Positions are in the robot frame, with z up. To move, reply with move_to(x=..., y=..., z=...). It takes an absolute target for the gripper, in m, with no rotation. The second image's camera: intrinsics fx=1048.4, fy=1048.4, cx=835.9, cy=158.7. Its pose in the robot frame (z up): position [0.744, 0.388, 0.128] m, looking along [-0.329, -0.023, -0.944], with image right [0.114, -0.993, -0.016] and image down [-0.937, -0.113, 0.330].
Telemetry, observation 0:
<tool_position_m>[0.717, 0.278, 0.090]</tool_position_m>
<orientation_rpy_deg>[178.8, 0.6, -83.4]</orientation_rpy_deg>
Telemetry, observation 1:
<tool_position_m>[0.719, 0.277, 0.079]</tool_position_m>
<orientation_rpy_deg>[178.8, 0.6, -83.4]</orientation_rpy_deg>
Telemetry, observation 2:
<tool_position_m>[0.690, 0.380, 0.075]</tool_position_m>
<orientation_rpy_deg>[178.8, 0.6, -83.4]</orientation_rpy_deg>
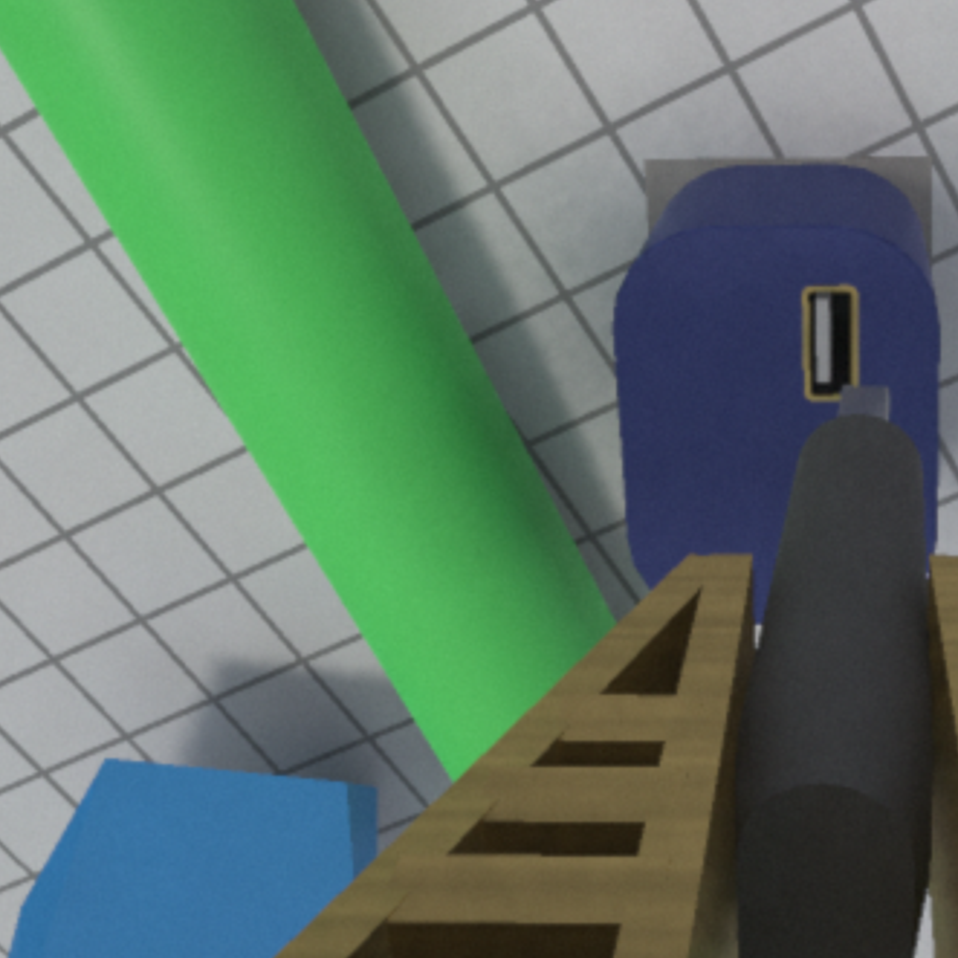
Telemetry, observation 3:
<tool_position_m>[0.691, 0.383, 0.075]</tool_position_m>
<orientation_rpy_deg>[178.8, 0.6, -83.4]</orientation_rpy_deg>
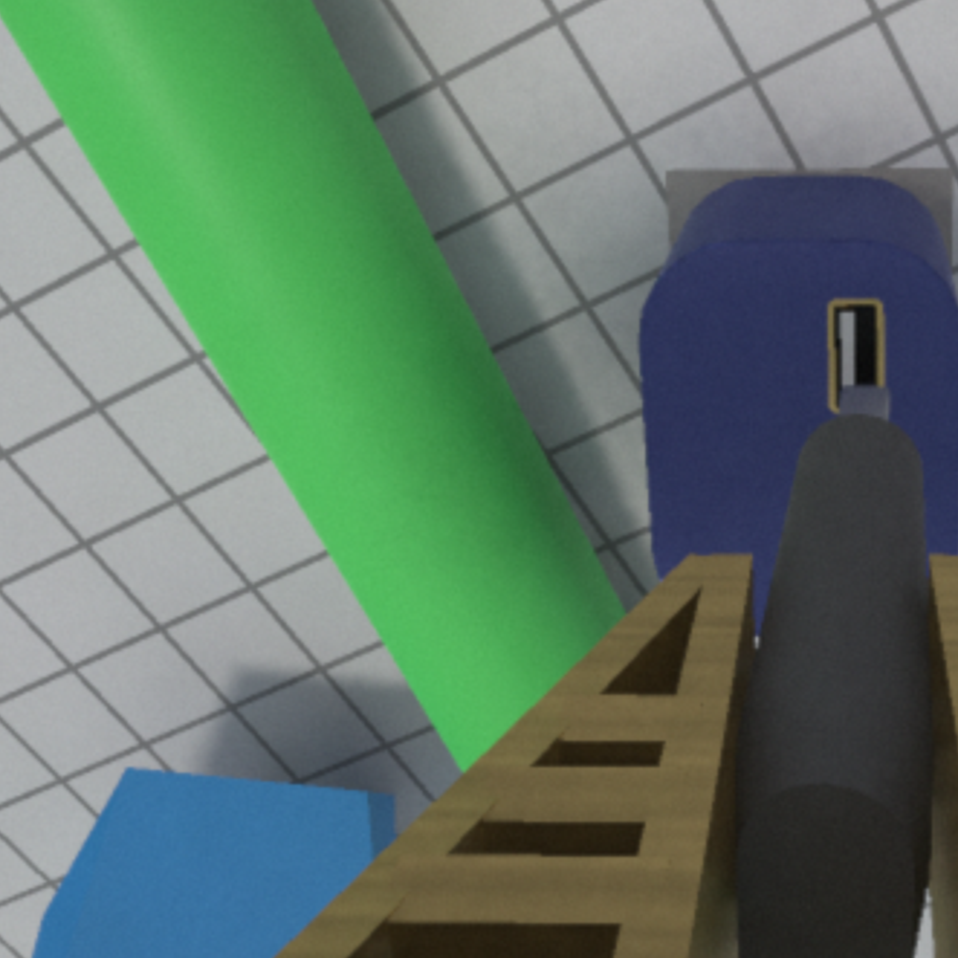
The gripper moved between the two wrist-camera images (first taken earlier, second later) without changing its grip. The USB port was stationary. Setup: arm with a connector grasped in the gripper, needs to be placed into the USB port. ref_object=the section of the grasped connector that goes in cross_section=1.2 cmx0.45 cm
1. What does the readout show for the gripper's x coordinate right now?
0.691
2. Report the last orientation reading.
[178.8, 0.6, -83.4]
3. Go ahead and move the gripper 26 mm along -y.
move_to(x=0.691, y=0.357, z=0.075)
